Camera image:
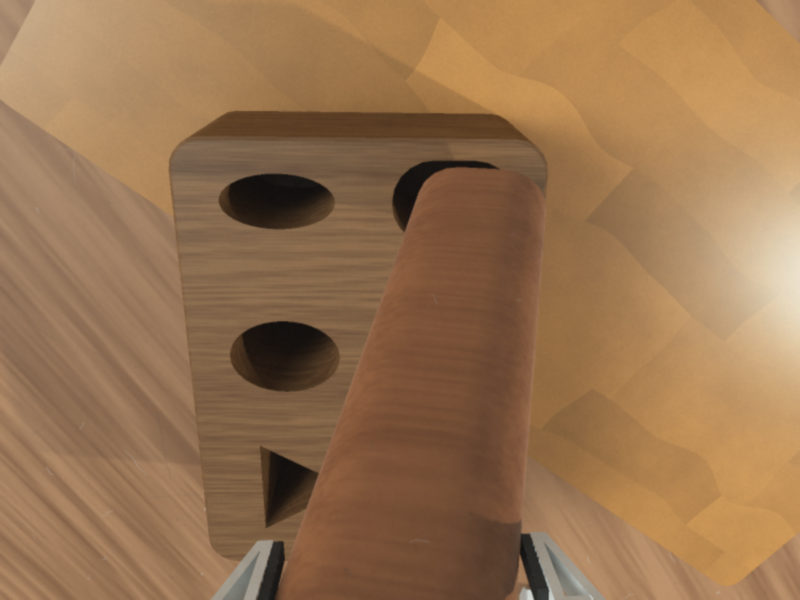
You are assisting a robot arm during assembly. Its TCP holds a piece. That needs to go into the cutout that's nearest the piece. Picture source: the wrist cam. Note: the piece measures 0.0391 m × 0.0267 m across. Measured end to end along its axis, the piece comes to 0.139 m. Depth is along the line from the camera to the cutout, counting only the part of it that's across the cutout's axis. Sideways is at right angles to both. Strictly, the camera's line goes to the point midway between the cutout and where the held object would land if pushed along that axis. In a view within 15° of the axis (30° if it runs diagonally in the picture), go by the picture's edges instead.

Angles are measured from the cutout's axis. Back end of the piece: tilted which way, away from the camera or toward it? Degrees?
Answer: Away from the camera, 10°

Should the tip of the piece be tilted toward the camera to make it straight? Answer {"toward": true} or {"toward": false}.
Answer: {"toward": false}

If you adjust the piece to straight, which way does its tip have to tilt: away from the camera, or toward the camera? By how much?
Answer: Away from the camera, 10 degrees

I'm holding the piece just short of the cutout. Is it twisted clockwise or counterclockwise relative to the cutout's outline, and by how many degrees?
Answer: Counterclockwise, 2 degrees.

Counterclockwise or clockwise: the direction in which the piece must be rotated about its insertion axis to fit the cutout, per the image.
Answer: clockwise

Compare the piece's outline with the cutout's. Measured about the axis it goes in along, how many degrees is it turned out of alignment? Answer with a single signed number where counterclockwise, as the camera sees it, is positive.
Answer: +2 degrees

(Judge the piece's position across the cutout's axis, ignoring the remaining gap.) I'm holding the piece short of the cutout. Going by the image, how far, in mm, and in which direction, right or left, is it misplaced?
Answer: 7.4 mm, right

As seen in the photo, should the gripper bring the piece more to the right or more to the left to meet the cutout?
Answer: It should bring it more to the left.

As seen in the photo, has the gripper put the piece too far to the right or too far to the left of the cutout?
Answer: It has put it too far to the right.

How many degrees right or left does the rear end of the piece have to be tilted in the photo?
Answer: 18° right.
